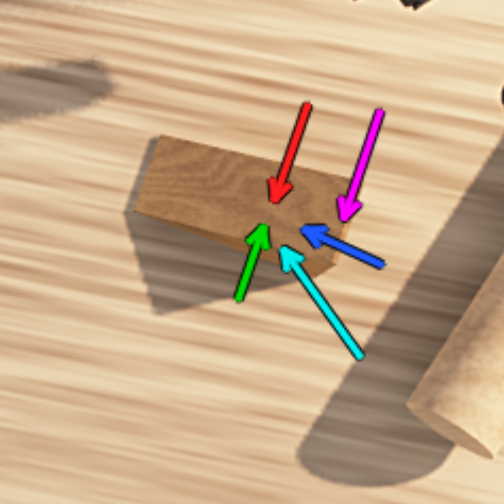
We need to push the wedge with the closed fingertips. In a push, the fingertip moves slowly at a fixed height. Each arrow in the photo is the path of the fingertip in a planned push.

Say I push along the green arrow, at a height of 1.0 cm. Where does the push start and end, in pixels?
From (238, 298) to (263, 227)

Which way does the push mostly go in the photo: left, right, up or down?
up

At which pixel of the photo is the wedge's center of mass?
(269, 210)

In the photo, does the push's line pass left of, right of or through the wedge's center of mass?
Through it

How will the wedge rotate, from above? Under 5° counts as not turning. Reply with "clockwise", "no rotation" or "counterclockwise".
no rotation
